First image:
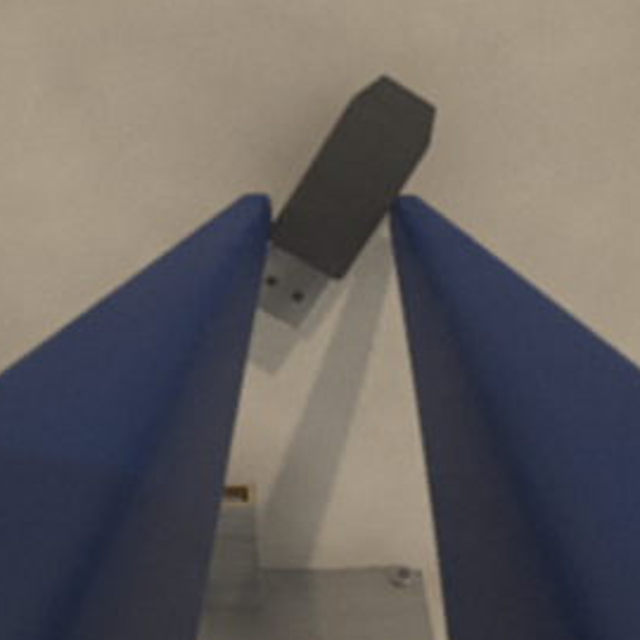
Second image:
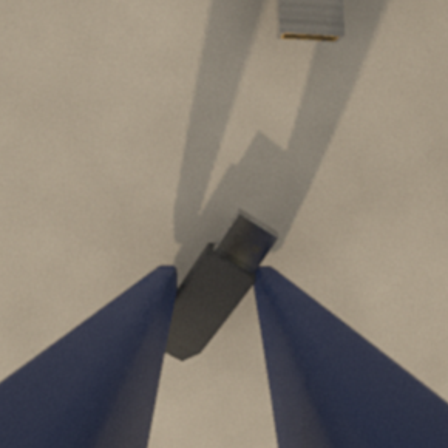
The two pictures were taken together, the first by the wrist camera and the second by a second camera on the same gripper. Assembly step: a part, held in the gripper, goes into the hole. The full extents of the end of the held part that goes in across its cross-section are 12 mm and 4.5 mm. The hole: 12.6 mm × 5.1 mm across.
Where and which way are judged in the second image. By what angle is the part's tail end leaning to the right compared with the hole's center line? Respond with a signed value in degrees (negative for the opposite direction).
-32
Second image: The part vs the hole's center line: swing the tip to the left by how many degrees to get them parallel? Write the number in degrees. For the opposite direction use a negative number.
32
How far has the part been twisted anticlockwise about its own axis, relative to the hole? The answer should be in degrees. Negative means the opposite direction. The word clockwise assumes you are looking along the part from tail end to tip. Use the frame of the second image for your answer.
-3
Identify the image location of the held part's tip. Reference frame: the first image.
[268, 309]
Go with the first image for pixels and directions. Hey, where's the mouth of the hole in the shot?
[219, 493]
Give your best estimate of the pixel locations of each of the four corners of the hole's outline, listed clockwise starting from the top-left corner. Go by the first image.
[191, 484], [249, 486], [248, 502], [188, 500]
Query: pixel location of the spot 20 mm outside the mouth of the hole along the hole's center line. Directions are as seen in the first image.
[211, 423]
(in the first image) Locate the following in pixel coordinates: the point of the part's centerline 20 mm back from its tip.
[328, 217]
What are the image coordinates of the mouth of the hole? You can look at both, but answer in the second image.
[309, 37]
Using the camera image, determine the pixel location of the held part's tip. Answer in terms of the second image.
[259, 222]
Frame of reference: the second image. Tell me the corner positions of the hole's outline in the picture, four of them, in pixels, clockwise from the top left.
[284, 33], [337, 36], [333, 41], [282, 38]
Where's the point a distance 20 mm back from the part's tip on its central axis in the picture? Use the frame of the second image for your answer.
[216, 283]
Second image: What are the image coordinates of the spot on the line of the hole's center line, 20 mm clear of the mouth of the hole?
[310, 119]
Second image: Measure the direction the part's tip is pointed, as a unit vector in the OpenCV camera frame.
[0.52, -0.80, -0.31]
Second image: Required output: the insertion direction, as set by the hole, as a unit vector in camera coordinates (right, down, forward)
[0.00, -0.97, -0.23]
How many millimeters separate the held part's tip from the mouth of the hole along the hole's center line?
45.5 mm
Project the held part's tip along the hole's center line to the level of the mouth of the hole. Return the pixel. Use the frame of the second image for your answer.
[260, 36]
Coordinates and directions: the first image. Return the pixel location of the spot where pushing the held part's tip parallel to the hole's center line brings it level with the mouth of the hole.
[275, 492]
